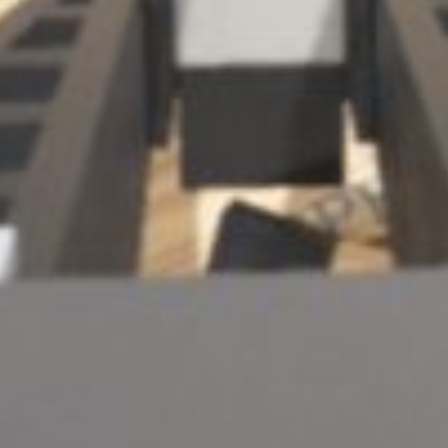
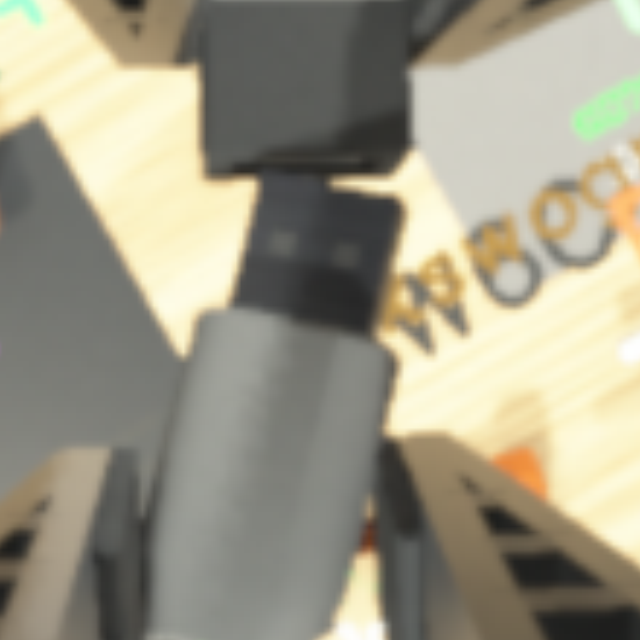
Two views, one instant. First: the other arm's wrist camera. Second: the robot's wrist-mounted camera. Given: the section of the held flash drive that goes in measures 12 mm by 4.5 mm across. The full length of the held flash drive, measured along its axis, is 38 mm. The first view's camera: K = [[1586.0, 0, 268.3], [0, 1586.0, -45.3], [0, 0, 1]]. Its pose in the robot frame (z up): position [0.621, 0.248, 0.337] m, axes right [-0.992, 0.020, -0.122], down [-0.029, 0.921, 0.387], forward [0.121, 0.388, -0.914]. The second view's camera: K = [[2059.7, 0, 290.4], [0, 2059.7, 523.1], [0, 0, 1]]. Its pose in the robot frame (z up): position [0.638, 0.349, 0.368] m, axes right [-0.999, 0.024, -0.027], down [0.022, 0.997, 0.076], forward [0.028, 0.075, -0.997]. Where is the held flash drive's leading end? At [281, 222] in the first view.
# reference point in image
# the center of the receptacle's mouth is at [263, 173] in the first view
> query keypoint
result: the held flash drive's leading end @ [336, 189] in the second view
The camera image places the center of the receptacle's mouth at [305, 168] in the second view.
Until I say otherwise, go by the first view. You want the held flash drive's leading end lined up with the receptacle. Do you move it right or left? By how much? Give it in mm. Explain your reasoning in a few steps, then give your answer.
Tip at [281, 222], receptacle at [263, 173]
Gap along the axis ≈ 3.1 mm
Pushed straight in, it lands at [280, 193]
Its miss has a component of 16.8 px right
Scale that way ≈ 9.75 px/mm
Offset = 16.8 / 9.75 = 1.7 mm
Answer: left, 1.7 mm

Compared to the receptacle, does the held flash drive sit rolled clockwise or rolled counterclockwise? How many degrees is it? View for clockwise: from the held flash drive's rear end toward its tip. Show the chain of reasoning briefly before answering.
Across its tip, its midline runs from [227, 201] to [336, 242]
Matched to the receptacle, that would run from [224, 208] to [338, 235]
So it's rolled about 18° counterclockwise
Answer: counterclockwise, 18°

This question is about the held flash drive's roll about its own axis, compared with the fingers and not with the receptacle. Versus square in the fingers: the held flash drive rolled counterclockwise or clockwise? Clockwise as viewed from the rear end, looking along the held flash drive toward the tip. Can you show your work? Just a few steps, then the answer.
Across its tip, its midline runs from [227, 201] to [336, 242]
Square in the fingers, that would run from [224, 206] to [338, 238]
So it's rolled about 12° counterclockwise
Answer: counterclockwise

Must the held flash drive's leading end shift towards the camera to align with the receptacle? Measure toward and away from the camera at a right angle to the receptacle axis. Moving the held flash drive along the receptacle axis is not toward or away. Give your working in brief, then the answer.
The first view: tip at [281, 222], receptacle at [263, 173]
The second view: tip at [336, 189], receptacle at [305, 168]
Let g be the gap along the axis, d the offset away from the first view's camera, and s the offset to the right in the first view
s ≈ 1.7 mm
In the first view it looks 5.0 mm out along the axis: 0.93 g - 0.38 d = 5.0
In the second view it looks 1.8 mm out along the axis: 0.97 g + 0.24 d + 0.03 s = 1.8
Solving: g = 3.2 mm, d = -5.4 mm
Answer: no

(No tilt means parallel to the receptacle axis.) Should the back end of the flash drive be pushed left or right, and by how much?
Right, 16°

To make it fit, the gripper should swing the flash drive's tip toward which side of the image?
Left
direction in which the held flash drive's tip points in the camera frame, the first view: [0.25, -0.94, -0.24]
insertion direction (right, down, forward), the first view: [-0.03, -0.97, -0.25]
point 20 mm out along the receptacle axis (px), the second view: [316, 407]
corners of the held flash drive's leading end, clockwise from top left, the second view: [259, 167], [404, 194], [412, 210], [271, 184]
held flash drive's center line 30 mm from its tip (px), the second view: [247, 550]
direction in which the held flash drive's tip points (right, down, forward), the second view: [0.24, -0.97, 0.09]
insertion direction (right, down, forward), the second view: [-0.04, -1.00, 0.07]
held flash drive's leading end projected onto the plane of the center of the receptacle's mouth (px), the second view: [334, 151]
